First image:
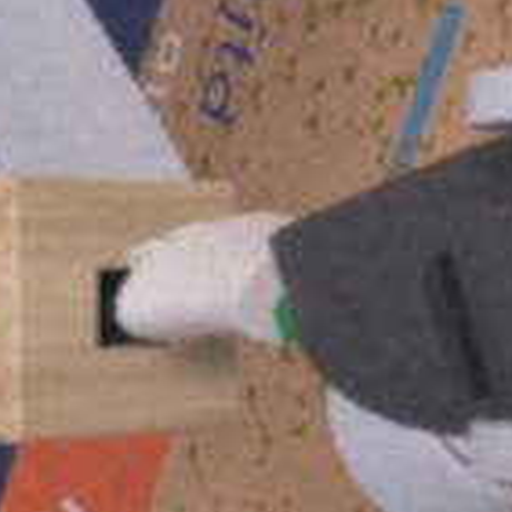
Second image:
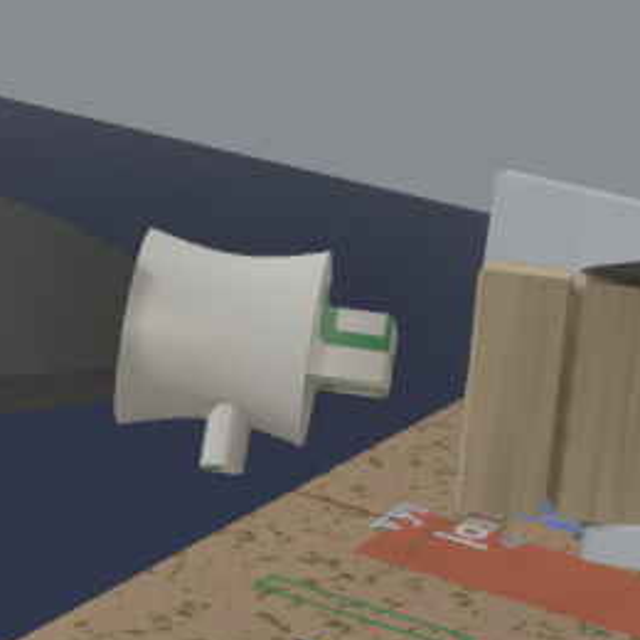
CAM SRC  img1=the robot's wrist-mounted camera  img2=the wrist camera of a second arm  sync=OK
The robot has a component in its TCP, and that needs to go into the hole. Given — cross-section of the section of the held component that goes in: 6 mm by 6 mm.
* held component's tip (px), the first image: [168, 275]
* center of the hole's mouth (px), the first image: [131, 307]
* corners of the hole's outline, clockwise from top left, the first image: [96, 267], [165, 267], [166, 346], [97, 348]
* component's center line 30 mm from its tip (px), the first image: [416, 274]
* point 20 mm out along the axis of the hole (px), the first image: [283, 308]
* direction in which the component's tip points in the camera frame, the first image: [-0.70, -0.03, 0.71]
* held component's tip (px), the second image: [391, 357]
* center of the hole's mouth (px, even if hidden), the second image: [471, 375]
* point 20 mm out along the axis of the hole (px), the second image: [242, 350]
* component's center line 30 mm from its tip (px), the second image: [32, 311]
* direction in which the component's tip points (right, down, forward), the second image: [0.99, 0.12, 0.11]
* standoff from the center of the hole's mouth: 7.0 mm
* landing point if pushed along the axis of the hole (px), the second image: [471, 366]
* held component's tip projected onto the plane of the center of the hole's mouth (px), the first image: [119, 275]
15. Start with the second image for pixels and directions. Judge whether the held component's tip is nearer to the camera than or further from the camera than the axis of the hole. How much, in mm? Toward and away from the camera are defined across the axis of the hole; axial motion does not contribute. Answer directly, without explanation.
nearer, 2.6 mm
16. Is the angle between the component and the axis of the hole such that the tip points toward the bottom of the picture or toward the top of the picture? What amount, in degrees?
down, 1.1°
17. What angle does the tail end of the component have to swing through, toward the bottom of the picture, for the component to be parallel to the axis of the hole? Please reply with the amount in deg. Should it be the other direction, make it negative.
1.1
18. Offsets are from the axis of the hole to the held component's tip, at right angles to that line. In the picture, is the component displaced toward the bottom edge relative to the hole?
No
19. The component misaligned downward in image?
No
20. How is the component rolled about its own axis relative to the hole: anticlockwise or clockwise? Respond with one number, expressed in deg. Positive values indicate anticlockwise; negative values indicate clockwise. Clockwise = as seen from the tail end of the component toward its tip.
20.4
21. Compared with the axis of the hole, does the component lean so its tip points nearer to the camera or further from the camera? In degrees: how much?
nearer, 0.2°
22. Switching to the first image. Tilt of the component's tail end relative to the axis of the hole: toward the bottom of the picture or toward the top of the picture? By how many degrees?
down, 0.4°
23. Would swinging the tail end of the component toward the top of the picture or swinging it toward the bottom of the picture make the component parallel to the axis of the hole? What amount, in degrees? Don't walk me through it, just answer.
up, 0.4°
